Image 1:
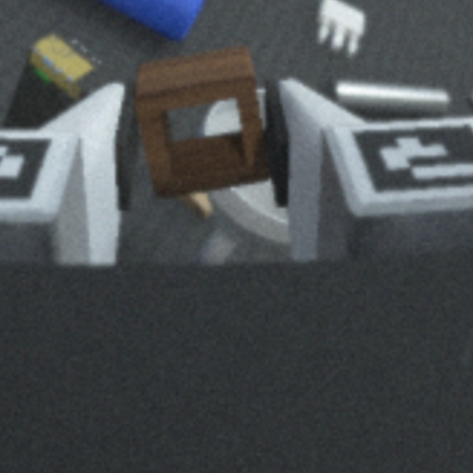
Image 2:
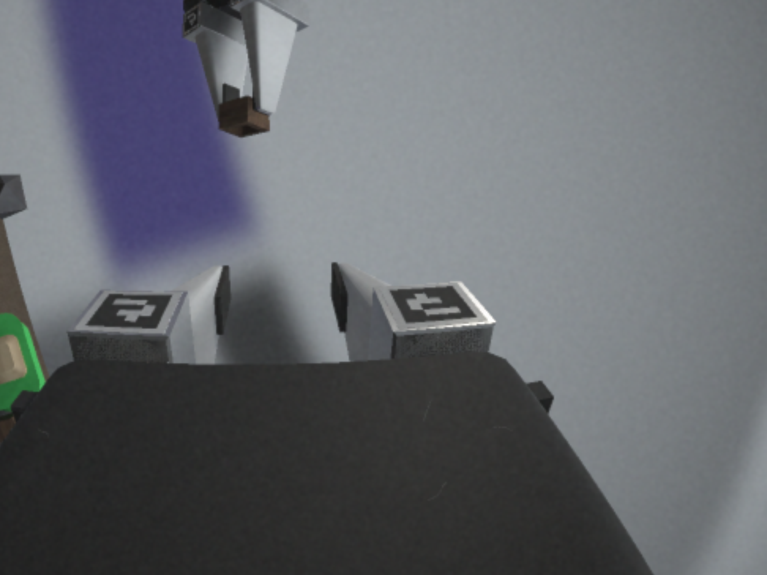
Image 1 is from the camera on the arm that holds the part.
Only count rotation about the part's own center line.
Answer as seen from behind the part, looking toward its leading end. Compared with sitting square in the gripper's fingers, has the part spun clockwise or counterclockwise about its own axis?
counterclockwise
